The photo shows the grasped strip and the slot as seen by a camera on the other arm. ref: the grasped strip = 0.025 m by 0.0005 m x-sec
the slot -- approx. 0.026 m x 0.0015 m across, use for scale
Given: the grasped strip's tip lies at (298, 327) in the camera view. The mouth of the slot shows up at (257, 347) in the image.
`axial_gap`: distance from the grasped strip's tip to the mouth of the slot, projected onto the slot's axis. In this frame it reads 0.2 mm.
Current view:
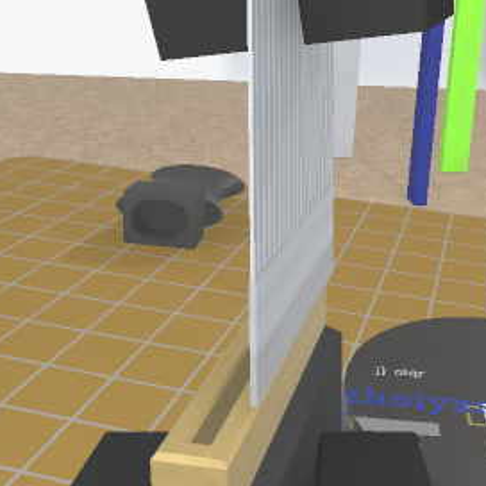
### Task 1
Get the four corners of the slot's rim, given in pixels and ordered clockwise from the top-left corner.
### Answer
(288, 283), (302, 285), (209, 442), (189, 439)
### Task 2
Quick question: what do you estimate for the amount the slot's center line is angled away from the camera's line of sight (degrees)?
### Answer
61°
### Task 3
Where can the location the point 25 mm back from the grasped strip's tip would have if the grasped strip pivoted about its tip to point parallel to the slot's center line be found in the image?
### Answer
(296, 52)
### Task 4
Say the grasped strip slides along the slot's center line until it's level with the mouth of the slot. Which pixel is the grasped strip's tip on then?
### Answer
(298, 329)
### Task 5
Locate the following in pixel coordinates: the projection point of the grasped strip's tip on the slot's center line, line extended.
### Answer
(257, 345)
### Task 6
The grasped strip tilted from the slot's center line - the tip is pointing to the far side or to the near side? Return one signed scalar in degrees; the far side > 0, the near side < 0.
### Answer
0
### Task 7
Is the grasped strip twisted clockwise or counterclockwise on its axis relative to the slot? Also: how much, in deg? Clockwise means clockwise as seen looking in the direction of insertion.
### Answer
Clockwise, 1°
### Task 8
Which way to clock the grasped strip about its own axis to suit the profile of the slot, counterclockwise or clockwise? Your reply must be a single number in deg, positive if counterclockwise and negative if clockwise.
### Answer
+1
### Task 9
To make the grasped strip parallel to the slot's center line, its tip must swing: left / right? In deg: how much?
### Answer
Right, 1°
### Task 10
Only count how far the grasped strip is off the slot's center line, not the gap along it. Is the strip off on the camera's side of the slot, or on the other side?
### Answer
the other side
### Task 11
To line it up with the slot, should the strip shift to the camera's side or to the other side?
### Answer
the camera's side
